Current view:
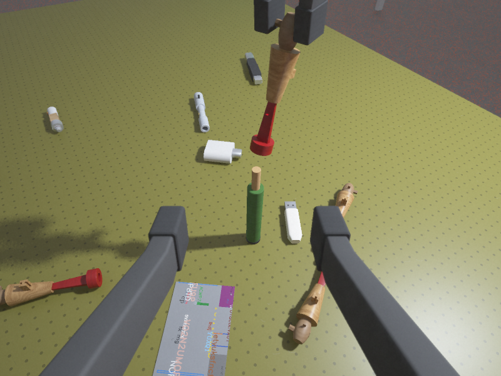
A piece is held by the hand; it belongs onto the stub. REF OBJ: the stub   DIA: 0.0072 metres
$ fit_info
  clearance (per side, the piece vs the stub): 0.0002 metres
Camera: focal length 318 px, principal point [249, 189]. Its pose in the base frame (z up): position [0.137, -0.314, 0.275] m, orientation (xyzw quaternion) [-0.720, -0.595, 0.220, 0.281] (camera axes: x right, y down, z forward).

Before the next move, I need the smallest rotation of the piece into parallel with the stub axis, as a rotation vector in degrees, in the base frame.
[12, 8, 0]

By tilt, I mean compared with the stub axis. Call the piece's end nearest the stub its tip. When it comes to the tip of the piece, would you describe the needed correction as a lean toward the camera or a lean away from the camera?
Away

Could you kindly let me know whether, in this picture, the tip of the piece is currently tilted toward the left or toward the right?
The tip is tilted toward the left.

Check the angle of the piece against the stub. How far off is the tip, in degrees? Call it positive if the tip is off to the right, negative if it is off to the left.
-9.3°

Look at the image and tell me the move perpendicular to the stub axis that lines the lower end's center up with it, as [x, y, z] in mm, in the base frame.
[-2.0, -1.9, 0.0]

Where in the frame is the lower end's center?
[260, 149]

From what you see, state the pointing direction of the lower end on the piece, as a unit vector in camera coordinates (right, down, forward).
[-0.19, 0.78, 0.60]

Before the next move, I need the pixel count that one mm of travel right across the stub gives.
1.3

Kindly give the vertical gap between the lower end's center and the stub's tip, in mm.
22

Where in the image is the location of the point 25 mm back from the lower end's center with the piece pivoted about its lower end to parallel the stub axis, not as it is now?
[262, 121]

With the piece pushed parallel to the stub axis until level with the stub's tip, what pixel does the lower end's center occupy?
[259, 171]
